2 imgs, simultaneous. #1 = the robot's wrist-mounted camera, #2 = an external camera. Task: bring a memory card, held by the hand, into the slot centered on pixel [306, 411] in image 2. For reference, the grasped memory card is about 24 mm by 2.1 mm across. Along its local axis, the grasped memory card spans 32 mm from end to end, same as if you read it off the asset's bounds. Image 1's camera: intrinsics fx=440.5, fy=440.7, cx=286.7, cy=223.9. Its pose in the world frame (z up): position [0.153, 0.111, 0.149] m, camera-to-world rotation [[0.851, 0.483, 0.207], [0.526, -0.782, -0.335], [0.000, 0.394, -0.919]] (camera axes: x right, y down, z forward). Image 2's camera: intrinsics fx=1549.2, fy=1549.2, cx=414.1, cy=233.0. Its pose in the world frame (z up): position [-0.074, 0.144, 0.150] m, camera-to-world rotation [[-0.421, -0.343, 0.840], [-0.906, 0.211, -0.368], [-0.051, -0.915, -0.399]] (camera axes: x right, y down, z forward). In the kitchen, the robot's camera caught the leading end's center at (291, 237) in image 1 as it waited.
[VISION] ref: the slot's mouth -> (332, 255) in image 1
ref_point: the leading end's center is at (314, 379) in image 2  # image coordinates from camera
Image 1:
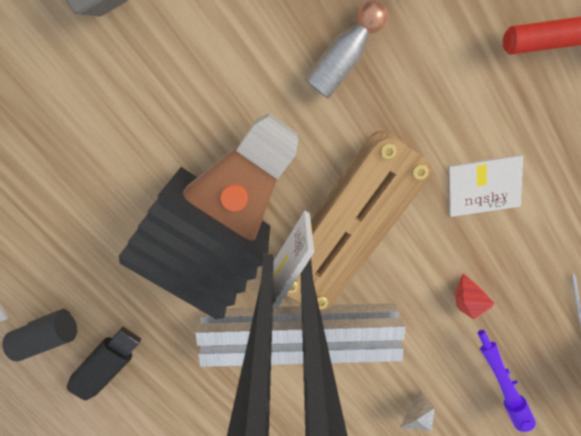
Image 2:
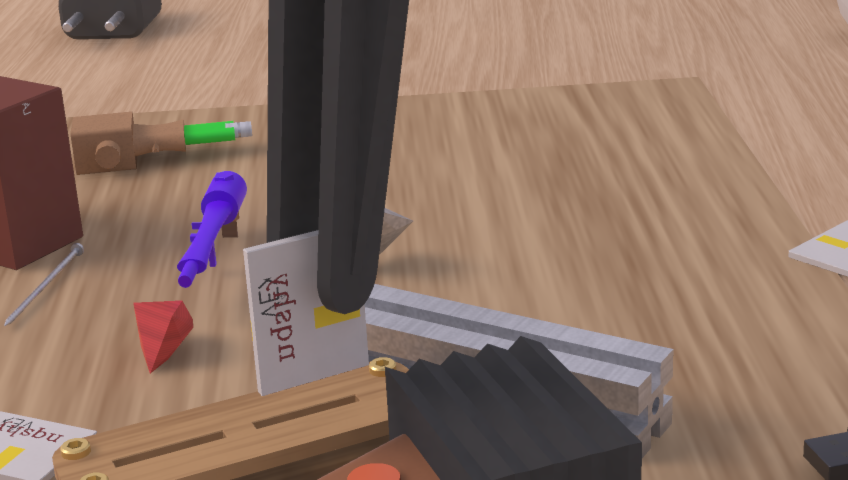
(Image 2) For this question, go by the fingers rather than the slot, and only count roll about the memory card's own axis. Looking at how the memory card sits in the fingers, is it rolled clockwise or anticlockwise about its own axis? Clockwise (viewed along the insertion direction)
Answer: Clockwise
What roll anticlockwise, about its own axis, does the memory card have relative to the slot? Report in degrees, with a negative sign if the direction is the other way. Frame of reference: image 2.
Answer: +3
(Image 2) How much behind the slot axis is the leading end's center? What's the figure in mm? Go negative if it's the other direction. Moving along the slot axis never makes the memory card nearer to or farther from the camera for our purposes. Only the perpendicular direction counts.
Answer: -27
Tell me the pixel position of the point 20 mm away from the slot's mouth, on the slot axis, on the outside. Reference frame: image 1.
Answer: (337, 278)
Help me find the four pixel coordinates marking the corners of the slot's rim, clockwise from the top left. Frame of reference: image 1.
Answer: (345, 231), (351, 235), (319, 277), (314, 274)
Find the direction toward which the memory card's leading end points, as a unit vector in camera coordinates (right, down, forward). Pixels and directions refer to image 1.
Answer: [0.00, -0.39, 0.92]
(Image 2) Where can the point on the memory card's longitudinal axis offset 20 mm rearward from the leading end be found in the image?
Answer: (306, 291)
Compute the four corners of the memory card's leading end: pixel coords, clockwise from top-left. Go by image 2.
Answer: (258, 392), (364, 361), (369, 365), (262, 396)
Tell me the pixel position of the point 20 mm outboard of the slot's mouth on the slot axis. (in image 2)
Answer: (299, 332)
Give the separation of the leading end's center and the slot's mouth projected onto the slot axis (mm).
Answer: 23
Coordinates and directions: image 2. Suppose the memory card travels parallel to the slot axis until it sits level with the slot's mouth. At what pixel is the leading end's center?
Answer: (322, 472)
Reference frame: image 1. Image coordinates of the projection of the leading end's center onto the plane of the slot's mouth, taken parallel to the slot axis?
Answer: (290, 215)
